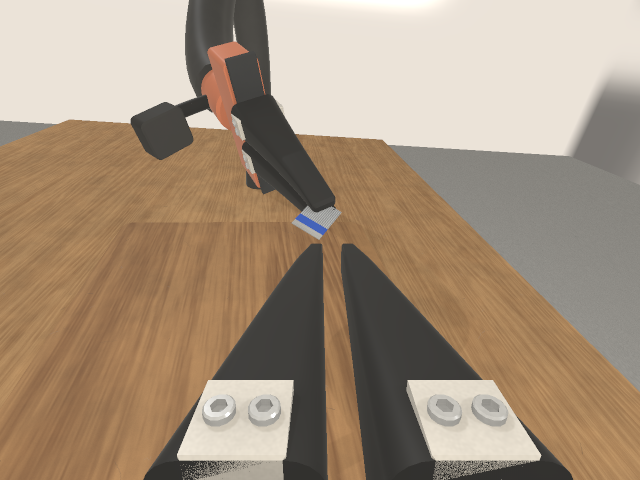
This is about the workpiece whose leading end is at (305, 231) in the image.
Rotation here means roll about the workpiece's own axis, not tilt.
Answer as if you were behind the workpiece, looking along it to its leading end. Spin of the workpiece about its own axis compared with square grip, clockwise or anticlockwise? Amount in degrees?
Anticlockwise, 15 degrees

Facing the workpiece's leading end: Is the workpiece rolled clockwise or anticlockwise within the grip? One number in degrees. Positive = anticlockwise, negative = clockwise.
-15

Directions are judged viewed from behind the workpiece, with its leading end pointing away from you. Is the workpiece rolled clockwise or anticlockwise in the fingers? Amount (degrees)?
Anticlockwise, 15 degrees
